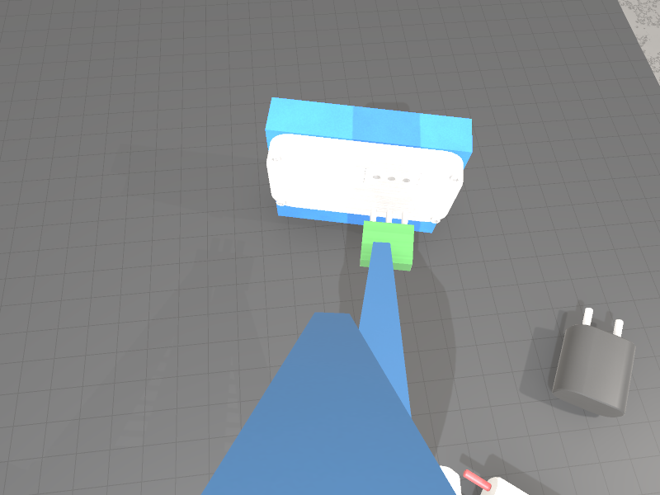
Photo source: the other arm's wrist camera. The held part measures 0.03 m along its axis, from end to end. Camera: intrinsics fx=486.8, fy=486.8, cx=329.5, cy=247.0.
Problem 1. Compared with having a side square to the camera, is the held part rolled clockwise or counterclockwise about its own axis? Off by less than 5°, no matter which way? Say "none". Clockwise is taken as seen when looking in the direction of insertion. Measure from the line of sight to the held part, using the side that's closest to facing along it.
none
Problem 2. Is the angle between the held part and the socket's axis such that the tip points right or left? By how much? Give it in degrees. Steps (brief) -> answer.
Tip at [389, 211]
10 mm back along its center line: [388, 228]
If it were straight, that would be at [388, 228]
The difference has a component of 0.0 px right
At about 1.99 px/mm, that's 0.0 / 1.99 = 0.0 mm
Its tail end leans asin(0.0 / 10) = 0° that way
=> 0°
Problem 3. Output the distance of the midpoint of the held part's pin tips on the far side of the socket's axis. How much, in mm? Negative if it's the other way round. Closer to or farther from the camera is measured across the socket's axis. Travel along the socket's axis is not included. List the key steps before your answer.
Tip at [389, 211], socket at [391, 179]
Gap along the axis ≈ 21.1 mm
Pushed straight in, it lands at [392, 176]
Its miss has a component of 3.1 px towards the camera
Scale that way ≈ 1.03 px/mm
Offset = 3.1 / 1.03 = 3.0 mm
=> -3.0
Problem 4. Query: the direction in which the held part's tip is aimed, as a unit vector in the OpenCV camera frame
[0.11, -0.91, 0.41]
